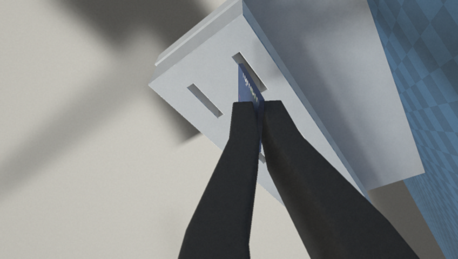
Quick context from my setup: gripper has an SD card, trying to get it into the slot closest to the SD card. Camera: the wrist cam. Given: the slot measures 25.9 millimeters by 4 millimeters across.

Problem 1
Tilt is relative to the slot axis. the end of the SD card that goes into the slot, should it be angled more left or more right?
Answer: right

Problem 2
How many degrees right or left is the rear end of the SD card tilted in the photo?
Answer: 12° right.

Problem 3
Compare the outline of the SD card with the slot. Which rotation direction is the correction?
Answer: Counterclockwise

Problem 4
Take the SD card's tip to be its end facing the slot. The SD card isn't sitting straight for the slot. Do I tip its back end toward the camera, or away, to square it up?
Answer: Away

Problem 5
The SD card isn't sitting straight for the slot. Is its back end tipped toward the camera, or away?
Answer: Toward

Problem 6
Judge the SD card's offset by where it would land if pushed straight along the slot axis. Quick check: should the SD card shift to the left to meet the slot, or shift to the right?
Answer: It should shift to the right.

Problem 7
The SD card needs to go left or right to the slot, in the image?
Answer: Right
